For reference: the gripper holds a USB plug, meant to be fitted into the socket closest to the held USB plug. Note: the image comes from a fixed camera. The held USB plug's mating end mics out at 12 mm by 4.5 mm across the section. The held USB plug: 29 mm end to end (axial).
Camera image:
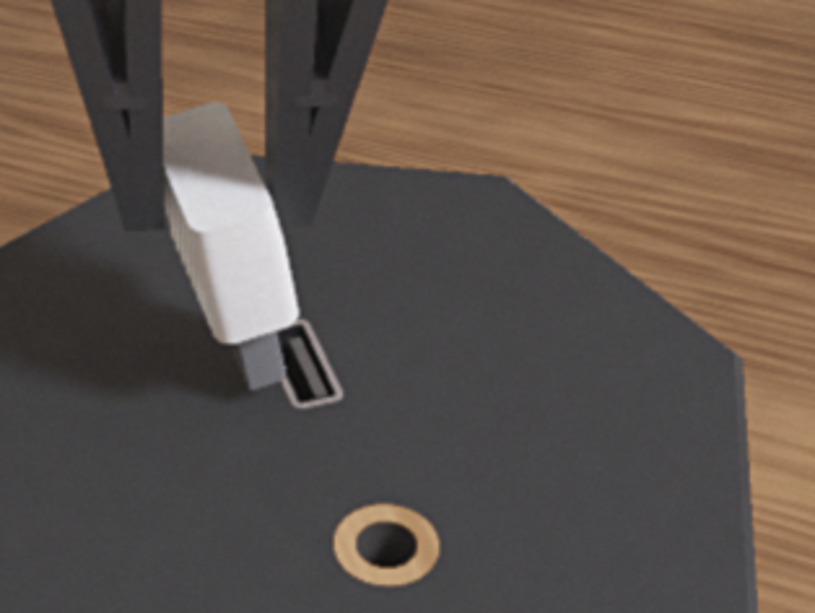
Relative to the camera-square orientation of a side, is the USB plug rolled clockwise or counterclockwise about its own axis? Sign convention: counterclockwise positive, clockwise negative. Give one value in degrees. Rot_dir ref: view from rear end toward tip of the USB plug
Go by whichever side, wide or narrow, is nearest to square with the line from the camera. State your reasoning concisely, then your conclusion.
Across its tip, its midline runs from (233, 355) to (270, 342)
Square to the camera, that would run from (233, 353) to (271, 344)
So it's rolled about 8° counterclockwise
=> 8
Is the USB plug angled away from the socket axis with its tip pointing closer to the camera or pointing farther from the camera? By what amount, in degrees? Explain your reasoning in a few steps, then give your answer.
Tip at (252, 348)
20 mm back along its center line: (223, 227)
If it were straight, that would be at (253, 218)
The difference has a component of 8.5 px closer to the camera
At about 6.39 px/mm, that's 8.5 / 6.39 = 1.3 mm
Its rear end leans asin(1.3 / 20) = 4° that way, so its tip points farther from the camera
=> farther, 4°
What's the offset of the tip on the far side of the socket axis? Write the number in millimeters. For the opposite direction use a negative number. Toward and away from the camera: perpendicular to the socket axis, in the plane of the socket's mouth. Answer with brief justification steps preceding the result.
Tip at (252, 348), socket at (300, 363)
Gap along the axis ≈ 3.8 mm
Pushed straight in, it lands at (252, 372)
Its miss has a component of 10.3 px closer to the camera
Scale that way ≈ 6.23 px/mm
Offset = 10.3 / 6.23 = 1.7 mm
=> -1.7
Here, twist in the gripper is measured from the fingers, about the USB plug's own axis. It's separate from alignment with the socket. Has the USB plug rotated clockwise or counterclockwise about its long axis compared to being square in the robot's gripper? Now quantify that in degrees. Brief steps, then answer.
Across its tip, its midline runs from (233, 355) to (270, 342)
Square in the fingers, that would run from (232, 351) to (271, 346)
So it's rolled about 13° counterclockwise
=> counterclockwise, 13°
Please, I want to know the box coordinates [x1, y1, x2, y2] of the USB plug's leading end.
[218, 306, 287, 392]
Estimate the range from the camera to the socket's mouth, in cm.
30.0 cm
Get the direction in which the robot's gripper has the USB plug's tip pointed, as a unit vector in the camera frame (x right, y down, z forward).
[0.03, 0.53, 0.84]
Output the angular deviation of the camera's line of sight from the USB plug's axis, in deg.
42°
